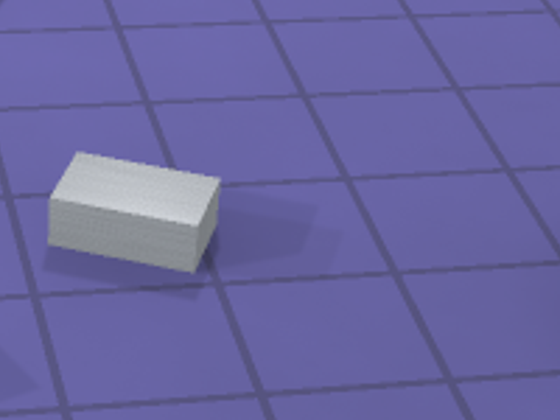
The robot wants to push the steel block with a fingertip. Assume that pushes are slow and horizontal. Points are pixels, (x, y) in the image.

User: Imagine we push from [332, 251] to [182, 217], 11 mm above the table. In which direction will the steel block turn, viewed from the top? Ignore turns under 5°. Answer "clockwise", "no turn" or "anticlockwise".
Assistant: no turn
